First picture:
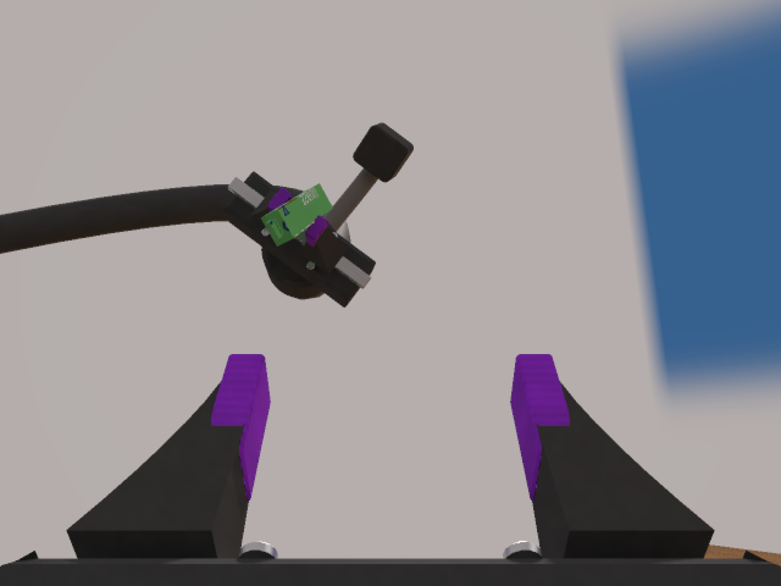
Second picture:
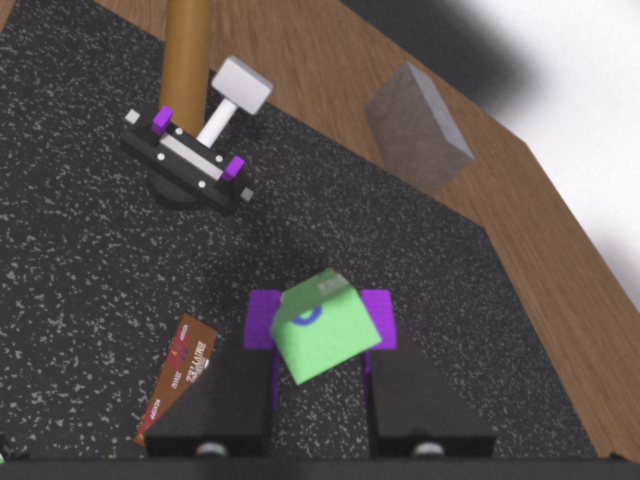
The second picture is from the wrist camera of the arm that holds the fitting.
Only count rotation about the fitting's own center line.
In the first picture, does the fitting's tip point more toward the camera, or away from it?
Toward

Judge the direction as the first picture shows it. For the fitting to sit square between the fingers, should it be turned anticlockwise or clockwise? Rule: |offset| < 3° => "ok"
Anticlockwise

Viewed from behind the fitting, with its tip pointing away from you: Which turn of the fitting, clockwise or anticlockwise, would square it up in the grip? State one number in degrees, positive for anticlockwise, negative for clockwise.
-27

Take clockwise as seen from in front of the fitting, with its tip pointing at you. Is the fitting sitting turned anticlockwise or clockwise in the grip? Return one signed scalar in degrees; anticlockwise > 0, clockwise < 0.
-27
